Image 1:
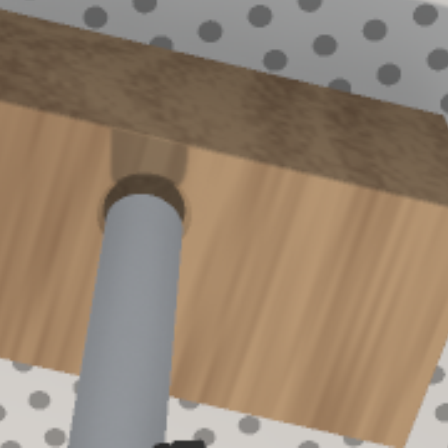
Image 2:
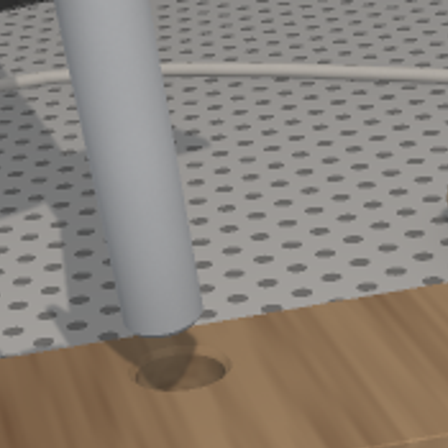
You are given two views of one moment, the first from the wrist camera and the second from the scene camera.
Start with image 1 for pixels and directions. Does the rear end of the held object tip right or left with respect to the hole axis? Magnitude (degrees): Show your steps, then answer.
Tip at [144, 222]
30 mm back along its center line: [128, 351]
If it were straight, that would be at [154, 343]
The difference has a component of 26.6 px left
At about 6.34 px/mm, that's 26.6 / 6.34 = 4.2 mm
Its rear end leans asin(4.2 / 30) = 8° that way, so its tip points right
So: Left, 8°
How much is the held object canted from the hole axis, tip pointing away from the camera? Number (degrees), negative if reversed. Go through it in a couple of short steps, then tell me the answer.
If it were straight, the held object would be seen about 36° from end-on
It's seen about 40° from end-on
Its rear end leans 40 - 36 = 4° away from the camera, so its tip points toward the camera
So: -4
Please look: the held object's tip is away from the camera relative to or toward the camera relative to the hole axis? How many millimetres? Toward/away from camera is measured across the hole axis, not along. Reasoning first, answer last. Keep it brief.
Image 1: tip at [144, 222], hole at [144, 214]
Image 2: tip at [163, 318], hole at [179, 367]
Let g be the gap along the axis, d the offset away from image 1's camera, and s the offset to the right in image 1
s ≈ -0.1 mm
In image 1 it looks 1.4 mm out along the axis: 0.58 g + 0.81 d = 1.4
In image 2 it looks 8.5 mm out along the axis: 0.9 g - 0.37 d + 0.21 s = 8.5
Solving: g = 7.9 mm, d = -3.9 mm
So: Toward, 3.9 mm
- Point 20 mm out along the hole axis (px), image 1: [150, 287]
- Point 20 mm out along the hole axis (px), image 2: [171, 257]
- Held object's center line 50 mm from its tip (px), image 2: [107, 32]
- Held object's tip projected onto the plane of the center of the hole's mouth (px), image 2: [167, 360]
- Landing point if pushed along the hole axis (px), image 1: [142, 196]
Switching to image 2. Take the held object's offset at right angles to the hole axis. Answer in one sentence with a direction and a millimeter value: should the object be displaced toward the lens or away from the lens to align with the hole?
It should be displaced 3.4 mm toward the lens.
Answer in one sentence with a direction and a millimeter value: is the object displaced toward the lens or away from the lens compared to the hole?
It is displaced 3.4 mm away from the lens.
